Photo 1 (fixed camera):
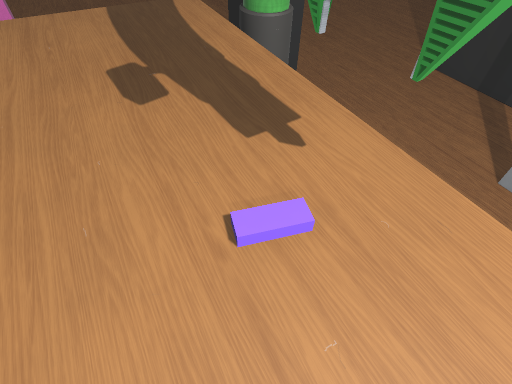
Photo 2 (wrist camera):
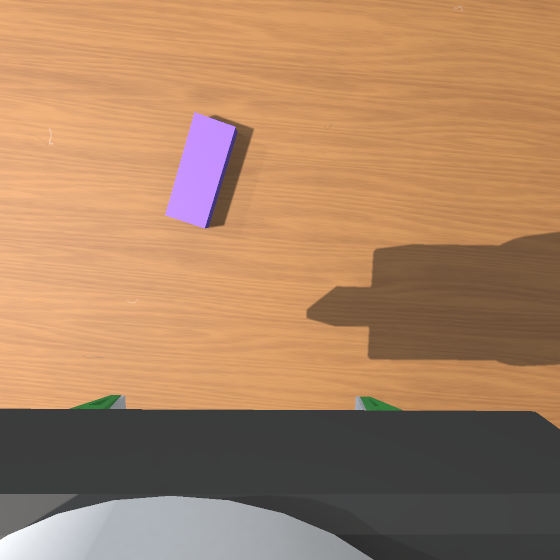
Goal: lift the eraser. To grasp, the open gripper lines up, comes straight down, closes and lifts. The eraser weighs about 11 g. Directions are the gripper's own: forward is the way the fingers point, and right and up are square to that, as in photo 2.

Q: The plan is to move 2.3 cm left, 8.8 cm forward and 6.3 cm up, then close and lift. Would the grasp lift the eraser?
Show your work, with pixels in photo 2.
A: Open fingertips: (140, 216) and (283, 218)
Their height above the table: 0.7 cm
Way in: clear.
The fingers overlap it by 0.5 cm from their tips.
Width at the pads: 2.2 cm
Once gripped, the pads press on it head-on.
Weight: about 11 g
Center of mass: (201, 173), 2.5 cm horizontally from the middle of where it's gripped
The pads can hold that.
Answer: Yes

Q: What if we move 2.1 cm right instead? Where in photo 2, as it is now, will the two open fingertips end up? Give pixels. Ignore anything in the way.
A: (189, 402) and (417, 403)

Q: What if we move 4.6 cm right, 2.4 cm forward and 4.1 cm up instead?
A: (264, 274) and (463, 276)
